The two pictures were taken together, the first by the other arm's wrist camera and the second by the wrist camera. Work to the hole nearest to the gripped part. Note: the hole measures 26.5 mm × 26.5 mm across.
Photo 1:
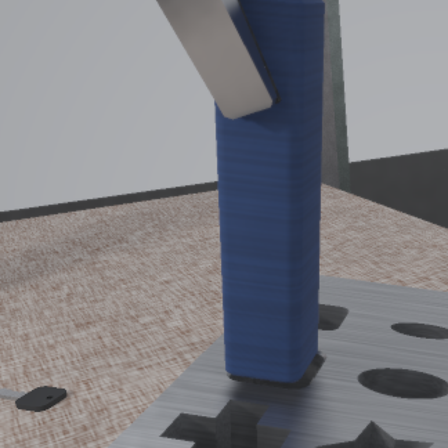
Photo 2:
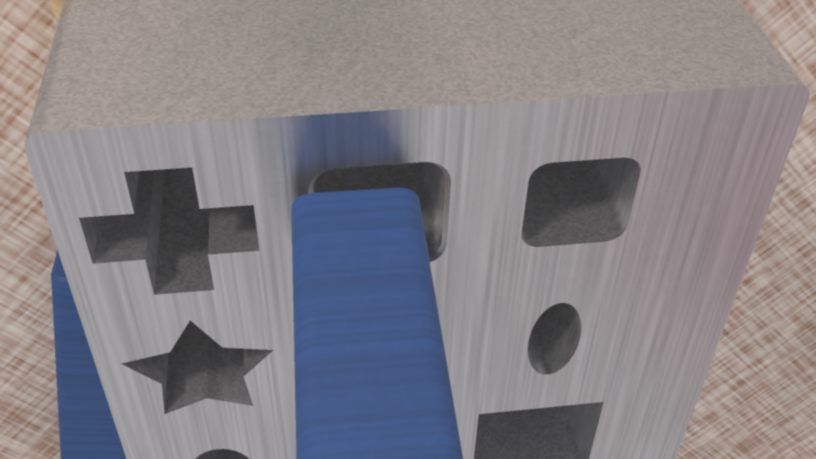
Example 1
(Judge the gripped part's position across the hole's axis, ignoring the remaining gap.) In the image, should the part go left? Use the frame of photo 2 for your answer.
No
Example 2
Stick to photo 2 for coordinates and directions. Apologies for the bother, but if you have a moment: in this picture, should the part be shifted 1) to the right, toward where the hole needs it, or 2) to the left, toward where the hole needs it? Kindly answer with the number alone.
1
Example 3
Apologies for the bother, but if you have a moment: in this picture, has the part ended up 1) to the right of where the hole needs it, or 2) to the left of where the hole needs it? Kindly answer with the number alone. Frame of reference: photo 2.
2
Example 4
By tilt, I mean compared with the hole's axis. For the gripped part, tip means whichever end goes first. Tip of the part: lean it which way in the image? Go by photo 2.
Left
